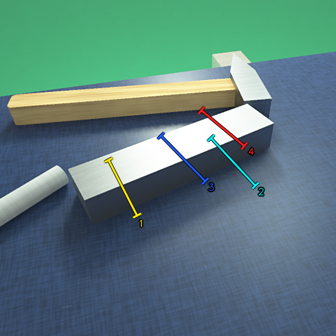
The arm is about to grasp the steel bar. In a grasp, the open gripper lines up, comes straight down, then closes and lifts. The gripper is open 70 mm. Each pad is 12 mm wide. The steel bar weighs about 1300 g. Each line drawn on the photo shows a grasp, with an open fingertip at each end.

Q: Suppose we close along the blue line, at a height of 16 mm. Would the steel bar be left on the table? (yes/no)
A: no
